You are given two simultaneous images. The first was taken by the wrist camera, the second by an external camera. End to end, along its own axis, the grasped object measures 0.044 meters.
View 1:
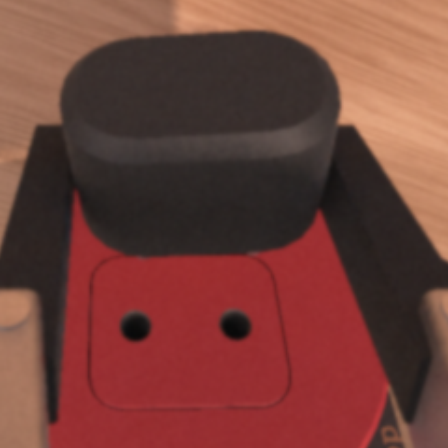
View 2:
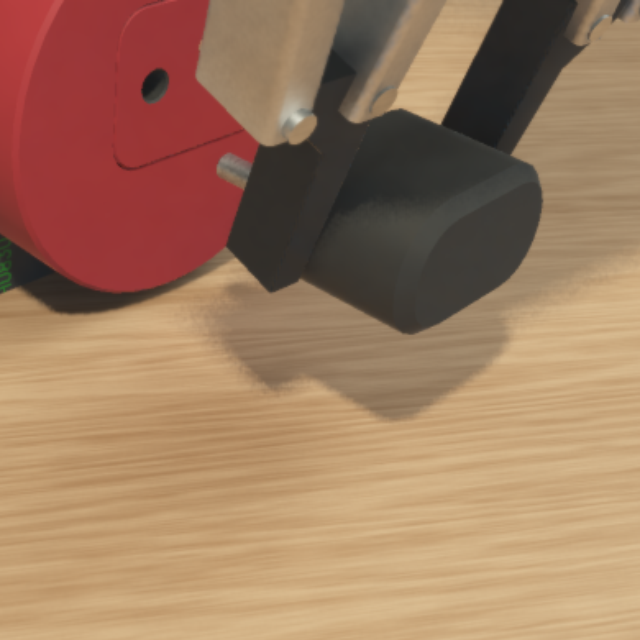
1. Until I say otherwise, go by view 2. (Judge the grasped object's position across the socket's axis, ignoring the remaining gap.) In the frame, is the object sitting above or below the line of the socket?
Below
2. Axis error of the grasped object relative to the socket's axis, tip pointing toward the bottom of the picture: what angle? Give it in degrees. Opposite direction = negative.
2
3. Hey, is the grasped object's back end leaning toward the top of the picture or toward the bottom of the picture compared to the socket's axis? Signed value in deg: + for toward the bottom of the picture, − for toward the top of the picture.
-2
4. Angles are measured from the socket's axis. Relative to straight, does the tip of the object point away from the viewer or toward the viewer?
toward
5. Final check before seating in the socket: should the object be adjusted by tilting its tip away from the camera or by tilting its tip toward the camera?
It should be adjusted by tilting its tip 2° away from the camera.
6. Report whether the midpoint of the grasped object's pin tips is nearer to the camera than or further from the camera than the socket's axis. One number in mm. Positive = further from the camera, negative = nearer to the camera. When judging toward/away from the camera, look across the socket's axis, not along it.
1
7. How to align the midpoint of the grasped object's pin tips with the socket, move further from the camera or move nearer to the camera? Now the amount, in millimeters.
nearer, 1 mm
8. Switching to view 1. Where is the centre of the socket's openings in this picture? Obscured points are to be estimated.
[185, 325]
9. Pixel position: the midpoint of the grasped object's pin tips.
[198, 247]
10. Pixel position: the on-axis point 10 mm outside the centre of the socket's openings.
[187, 301]
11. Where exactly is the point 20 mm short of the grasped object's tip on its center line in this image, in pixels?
[197, 184]
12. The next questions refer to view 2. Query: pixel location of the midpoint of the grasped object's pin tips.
[261, 148]
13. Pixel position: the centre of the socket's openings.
[196, 73]
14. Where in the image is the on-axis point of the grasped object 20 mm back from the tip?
[355, 193]
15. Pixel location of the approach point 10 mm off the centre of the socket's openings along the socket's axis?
[236, 94]
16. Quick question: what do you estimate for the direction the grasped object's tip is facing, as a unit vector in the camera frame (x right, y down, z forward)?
[-0.74, -0.45, 0.49]
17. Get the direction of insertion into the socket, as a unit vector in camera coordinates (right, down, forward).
[-0.71, -0.48, 0.52]
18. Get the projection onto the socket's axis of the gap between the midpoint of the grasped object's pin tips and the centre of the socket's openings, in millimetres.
19 mm
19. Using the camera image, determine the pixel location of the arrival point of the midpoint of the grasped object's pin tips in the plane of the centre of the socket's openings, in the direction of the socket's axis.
[185, 107]
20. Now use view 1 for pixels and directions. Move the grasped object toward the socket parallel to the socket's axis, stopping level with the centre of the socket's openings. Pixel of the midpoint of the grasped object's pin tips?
[193, 295]
